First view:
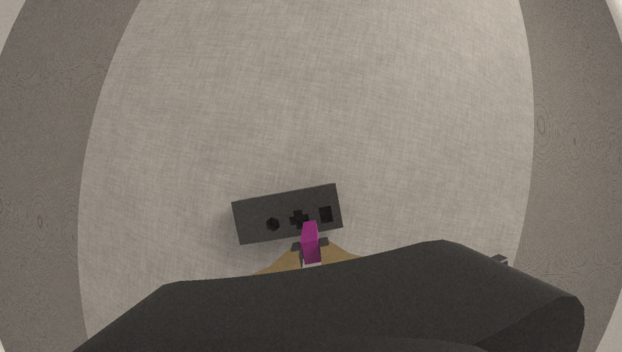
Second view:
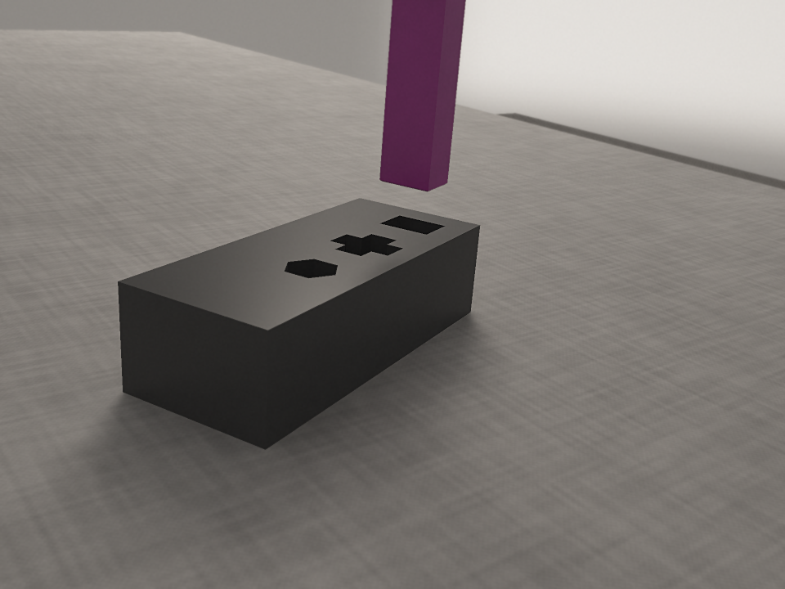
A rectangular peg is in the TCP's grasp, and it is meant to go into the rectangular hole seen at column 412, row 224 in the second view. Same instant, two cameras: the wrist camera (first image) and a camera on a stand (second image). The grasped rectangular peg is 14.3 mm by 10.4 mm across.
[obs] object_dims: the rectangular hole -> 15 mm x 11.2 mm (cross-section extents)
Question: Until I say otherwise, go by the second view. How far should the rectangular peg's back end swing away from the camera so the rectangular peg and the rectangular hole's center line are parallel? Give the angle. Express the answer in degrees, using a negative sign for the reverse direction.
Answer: 1.3
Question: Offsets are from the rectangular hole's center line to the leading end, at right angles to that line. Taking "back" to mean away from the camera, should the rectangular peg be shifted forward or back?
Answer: back
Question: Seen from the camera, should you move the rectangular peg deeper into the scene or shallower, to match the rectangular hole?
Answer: Deeper
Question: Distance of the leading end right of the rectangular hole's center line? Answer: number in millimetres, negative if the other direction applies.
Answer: -0.7
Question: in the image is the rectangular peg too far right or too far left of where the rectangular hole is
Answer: too far left
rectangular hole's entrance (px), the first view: (325,214)
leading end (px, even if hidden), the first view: (311,229)
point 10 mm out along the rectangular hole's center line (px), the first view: (326,216)
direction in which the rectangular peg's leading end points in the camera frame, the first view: [0.00, 0.00, 1.00]
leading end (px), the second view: (413,182)
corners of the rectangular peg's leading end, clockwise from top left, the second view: (381,181), (400,174), (445,184), (427,191)
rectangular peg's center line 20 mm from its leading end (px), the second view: (420,105)
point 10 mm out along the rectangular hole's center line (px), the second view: (415,190)
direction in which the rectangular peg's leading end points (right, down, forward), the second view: [-0.08, 0.92, 0.38]
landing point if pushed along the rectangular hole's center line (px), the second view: (408,242)
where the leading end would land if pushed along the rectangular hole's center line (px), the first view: (310,225)
